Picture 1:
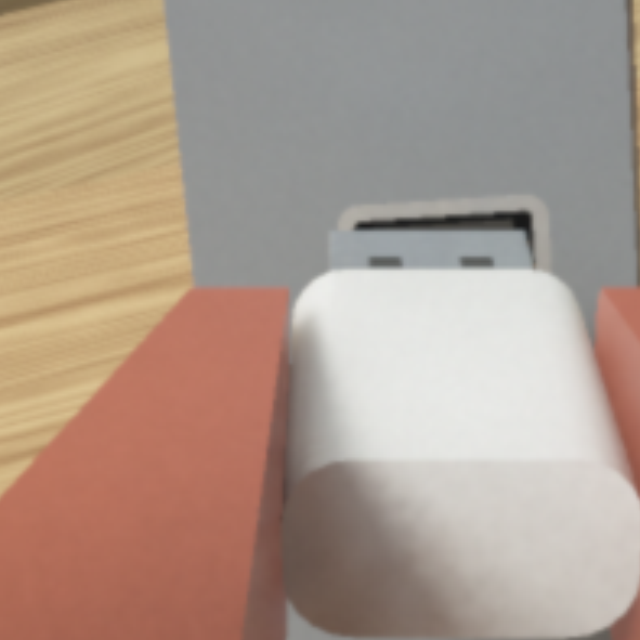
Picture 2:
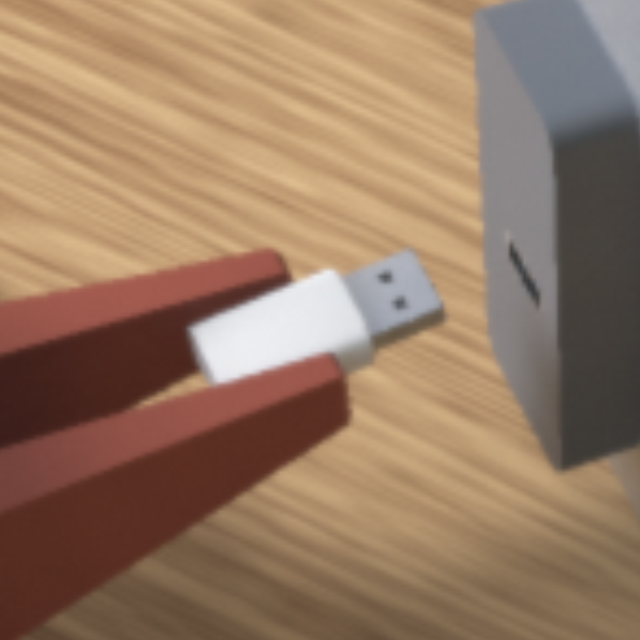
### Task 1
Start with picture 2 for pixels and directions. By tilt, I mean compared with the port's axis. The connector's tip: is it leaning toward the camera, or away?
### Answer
toward

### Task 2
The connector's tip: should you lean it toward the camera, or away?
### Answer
away

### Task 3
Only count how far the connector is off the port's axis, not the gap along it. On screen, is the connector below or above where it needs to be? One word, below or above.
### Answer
above

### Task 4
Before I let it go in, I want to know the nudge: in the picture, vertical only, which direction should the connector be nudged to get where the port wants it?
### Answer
Down

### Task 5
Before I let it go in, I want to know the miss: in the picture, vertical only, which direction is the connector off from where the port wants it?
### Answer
Up

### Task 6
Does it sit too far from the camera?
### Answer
No.

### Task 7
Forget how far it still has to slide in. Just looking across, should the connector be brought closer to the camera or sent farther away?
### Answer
farther away

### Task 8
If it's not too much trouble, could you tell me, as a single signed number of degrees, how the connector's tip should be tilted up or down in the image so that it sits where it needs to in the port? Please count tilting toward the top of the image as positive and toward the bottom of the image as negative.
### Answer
-5°
